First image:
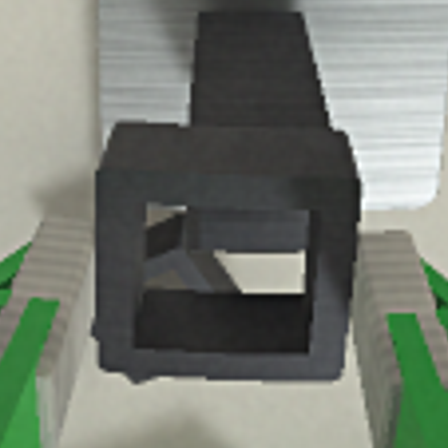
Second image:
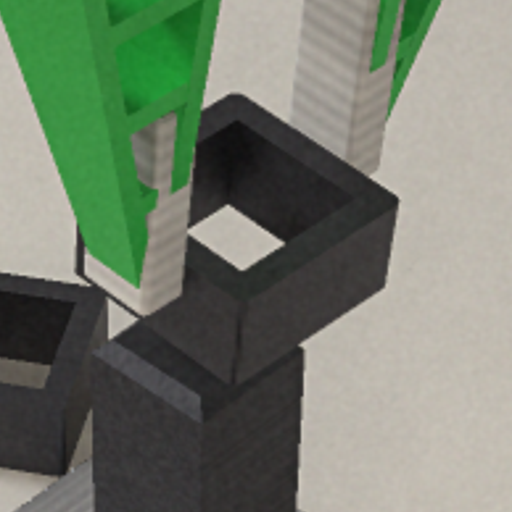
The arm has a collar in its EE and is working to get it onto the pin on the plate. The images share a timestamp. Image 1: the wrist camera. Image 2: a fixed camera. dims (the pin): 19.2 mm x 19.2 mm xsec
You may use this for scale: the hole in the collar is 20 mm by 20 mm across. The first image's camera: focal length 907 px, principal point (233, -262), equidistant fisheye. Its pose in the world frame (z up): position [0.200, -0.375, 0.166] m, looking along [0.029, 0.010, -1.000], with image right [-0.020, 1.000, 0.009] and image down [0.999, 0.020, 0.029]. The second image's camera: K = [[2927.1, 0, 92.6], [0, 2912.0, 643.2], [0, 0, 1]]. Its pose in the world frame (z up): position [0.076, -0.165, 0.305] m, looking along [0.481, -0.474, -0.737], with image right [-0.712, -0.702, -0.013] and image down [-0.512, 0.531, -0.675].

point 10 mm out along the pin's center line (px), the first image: (261, 243)

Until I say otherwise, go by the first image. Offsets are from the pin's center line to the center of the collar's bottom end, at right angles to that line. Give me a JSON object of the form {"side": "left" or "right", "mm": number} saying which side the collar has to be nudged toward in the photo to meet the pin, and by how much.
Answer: {"side": "right", "mm": 4.2}

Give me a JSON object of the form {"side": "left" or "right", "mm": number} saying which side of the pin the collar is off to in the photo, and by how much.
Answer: {"side": "left", "mm": 4.2}
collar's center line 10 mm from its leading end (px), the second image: (236, 217)
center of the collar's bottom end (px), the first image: (226, 226)
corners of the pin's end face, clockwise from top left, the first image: (201, 153), (319, 154), (313, 248), (200, 248)
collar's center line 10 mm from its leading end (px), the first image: (224, 267)
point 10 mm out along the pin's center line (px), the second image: (199, 278)
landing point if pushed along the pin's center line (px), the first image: (226, 195)
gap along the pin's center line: 0.81 cm
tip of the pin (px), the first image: (258, 203)
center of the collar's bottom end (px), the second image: (230, 278)
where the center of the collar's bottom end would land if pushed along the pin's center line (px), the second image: (228, 327)
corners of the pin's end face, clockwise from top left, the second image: (112, 340), (195, 283), (283, 337), (200, 396)

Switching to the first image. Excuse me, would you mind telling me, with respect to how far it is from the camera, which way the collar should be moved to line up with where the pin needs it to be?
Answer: Farther from the camera
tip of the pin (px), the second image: (198, 339)
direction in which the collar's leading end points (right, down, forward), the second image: [-0.05, 0.66, 0.75]

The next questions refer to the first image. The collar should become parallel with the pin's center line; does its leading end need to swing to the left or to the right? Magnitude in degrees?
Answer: left, 1°
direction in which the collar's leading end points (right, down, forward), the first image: [0.01, 0.03, 1.00]

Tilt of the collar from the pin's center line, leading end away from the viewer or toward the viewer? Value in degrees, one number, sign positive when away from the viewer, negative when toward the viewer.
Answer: +4

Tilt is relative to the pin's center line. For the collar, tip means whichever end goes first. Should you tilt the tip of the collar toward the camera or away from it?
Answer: toward

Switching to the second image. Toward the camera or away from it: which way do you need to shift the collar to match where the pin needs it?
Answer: Toward

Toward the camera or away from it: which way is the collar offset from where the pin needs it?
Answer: Away
